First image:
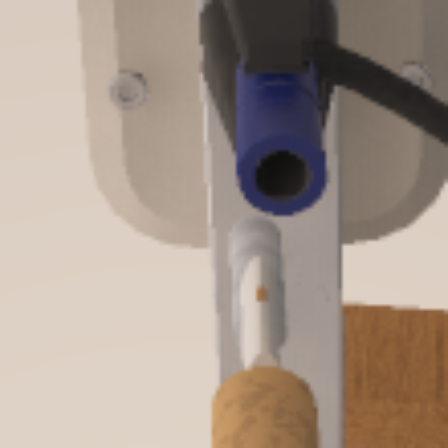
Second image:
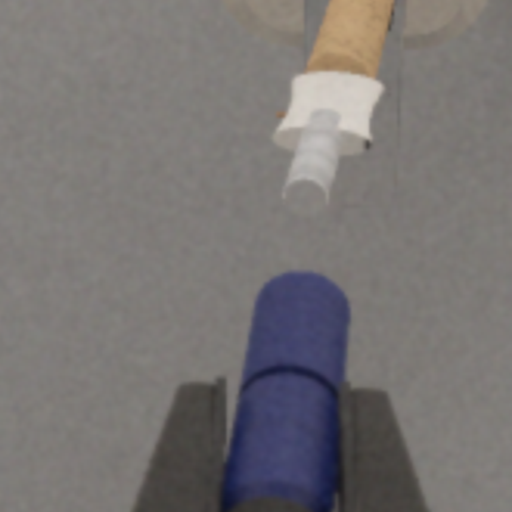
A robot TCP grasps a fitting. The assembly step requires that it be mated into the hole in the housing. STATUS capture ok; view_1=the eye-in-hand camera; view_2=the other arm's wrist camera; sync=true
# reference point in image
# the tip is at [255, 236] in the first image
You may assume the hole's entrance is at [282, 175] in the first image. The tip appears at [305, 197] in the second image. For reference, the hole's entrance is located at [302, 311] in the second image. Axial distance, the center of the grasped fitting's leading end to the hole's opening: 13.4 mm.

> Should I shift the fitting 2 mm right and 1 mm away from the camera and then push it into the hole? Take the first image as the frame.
No. Tilt the fitting's rear end 4 degrees towards the camera, pivoting on its tip. Then make that move, and slide it straight in.
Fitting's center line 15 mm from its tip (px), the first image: [260, 342]
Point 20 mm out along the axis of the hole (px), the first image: [289, 284]
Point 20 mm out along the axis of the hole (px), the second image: [318, 184]
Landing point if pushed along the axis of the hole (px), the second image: [292, 285]
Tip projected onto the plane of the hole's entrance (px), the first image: [253, 167]
